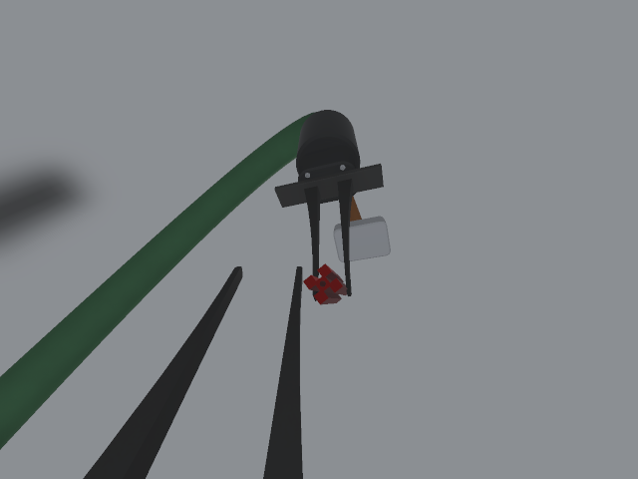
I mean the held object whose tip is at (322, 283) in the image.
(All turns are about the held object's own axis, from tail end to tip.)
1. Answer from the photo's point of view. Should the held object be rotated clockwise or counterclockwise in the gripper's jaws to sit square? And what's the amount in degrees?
30.2° clockwise

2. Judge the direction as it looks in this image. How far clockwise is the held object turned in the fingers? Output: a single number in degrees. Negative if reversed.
-30.2

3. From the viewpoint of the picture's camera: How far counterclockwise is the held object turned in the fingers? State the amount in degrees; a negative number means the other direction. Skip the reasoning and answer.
30.2
